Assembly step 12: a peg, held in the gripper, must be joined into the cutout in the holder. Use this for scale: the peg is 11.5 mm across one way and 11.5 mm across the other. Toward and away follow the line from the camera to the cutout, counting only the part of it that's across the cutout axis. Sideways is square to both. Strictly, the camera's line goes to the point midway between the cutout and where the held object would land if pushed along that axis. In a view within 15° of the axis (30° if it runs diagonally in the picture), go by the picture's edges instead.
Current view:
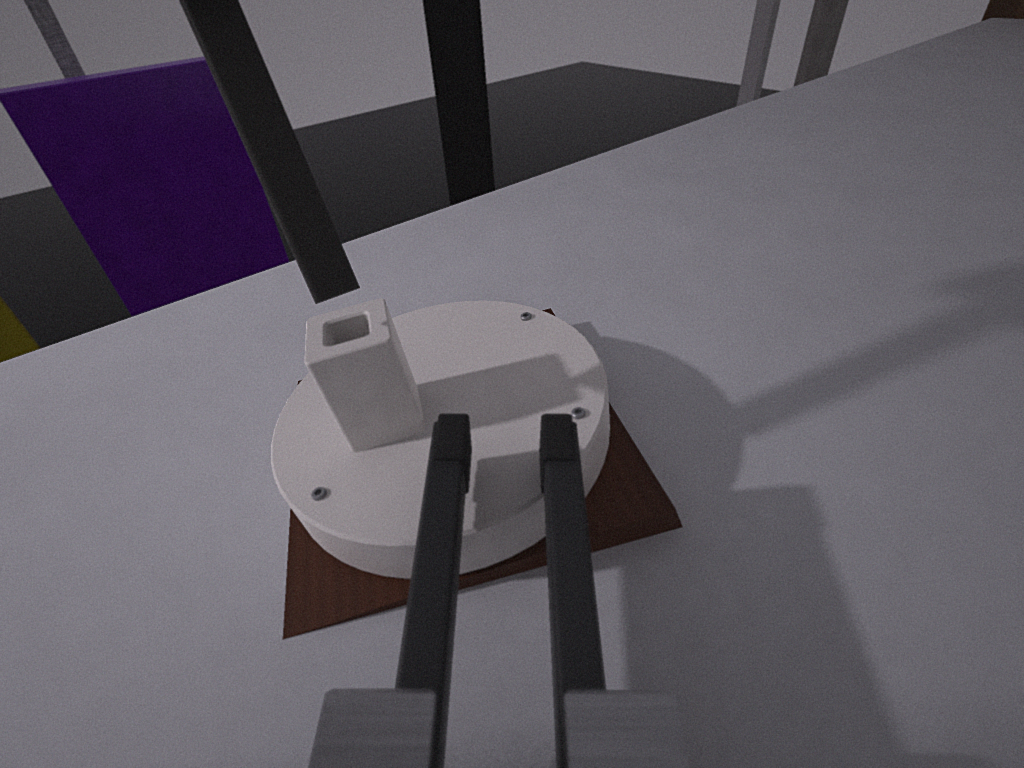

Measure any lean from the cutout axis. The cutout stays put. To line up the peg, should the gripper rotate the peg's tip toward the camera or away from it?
Rotate the tip 27° away from the camera.

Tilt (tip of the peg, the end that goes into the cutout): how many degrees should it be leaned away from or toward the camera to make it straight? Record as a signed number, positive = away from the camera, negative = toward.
27°

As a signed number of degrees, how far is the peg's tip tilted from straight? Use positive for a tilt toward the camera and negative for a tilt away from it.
+27°

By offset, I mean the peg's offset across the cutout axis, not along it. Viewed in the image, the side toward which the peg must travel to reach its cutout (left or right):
Left

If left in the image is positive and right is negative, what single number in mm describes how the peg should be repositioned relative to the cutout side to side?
+1 mm

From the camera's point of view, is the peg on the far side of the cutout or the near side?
The near side

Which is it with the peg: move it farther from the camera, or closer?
Move it farther from the camera, 5 mm.
